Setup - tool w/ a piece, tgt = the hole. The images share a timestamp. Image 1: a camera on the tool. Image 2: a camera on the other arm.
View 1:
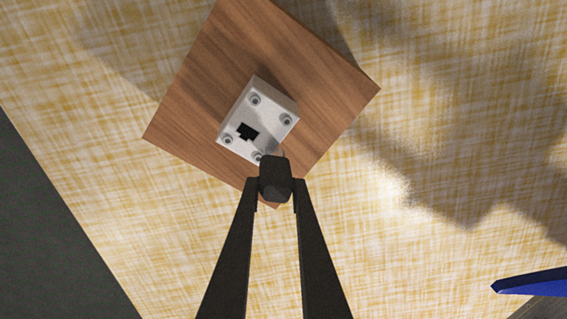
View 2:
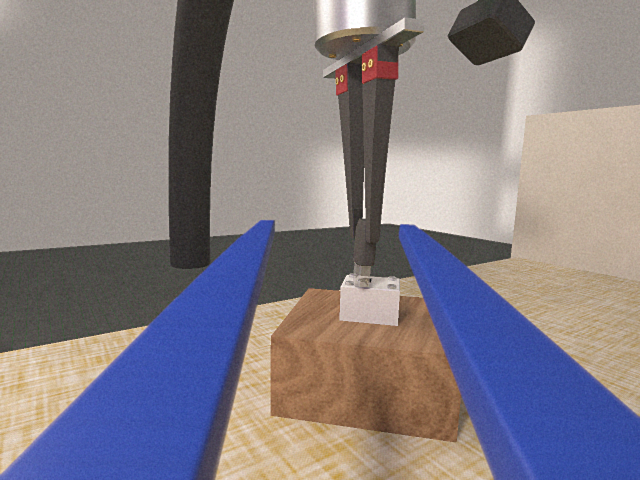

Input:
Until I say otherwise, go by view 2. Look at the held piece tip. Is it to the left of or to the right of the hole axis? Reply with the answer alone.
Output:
left
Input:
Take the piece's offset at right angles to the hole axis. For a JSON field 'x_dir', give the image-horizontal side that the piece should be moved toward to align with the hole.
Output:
right
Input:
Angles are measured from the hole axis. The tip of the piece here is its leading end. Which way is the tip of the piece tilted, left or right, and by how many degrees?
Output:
Left, 3 degrees
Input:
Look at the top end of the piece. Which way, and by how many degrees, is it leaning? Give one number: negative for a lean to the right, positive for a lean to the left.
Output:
-3°
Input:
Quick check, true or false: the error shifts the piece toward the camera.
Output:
True
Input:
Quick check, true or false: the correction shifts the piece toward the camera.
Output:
False
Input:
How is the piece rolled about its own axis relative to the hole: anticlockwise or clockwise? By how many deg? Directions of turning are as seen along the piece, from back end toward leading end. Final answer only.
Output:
anticlockwise, 24 degrees
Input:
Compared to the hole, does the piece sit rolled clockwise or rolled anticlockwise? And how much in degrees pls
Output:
anticlockwise, 24 degrees
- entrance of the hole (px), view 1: [247, 131]
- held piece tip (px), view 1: [273, 152]
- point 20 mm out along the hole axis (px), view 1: [245, 148]
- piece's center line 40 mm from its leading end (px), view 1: [276, 189]
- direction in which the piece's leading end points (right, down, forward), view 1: [-0.07, -0.46, 0.89]
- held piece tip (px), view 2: [361, 284]
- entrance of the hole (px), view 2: [366, 280]
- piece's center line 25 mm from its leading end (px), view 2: [364, 248]
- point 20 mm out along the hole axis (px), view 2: [367, 253]
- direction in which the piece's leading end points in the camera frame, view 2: [-0.07, 0.98, 0.18]
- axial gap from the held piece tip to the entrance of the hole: 1.8 mm
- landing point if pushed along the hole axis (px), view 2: [361, 287]
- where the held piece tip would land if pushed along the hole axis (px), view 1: [273, 151]
